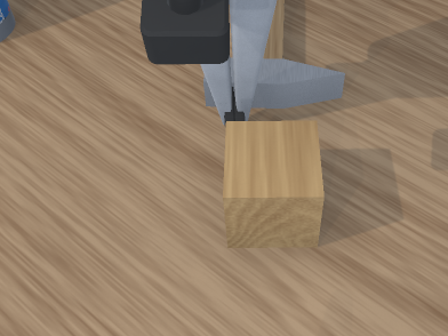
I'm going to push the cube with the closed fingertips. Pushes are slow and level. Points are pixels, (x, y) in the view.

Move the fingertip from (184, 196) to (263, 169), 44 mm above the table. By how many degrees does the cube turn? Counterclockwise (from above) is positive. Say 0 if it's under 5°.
0
